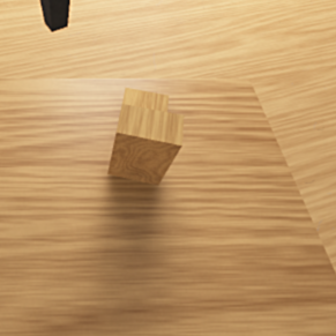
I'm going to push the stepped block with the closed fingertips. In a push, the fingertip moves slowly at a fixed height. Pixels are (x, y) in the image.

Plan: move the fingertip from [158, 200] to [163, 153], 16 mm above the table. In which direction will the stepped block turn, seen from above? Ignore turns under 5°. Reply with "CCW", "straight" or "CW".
CCW
